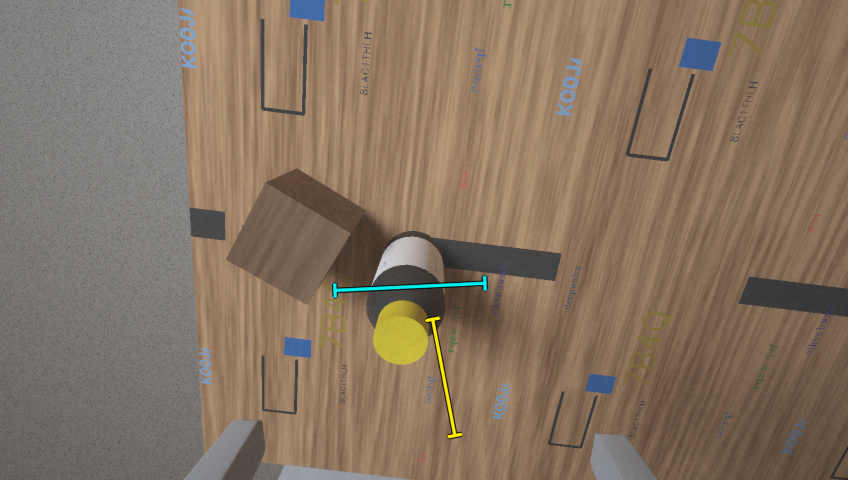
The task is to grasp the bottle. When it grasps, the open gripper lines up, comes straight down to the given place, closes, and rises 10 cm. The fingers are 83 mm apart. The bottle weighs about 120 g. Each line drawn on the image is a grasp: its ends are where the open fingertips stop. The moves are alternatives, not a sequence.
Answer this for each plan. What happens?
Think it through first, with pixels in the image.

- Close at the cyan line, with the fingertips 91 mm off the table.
Open fingertips: (334, 290) and (484, 283)
Way in: clear.
The fingers overlap it by 26 mm from their tips.
They meet a corner or a slope.
That's too steep for friction to hold.
Answer: It slips out as the fingers close.

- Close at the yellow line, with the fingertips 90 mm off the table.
Open fingertips: (432, 319) and (454, 435)
Way in: a finger hits the bottle at (422, 337).
Answer: A finger hits the bottle on the way in.
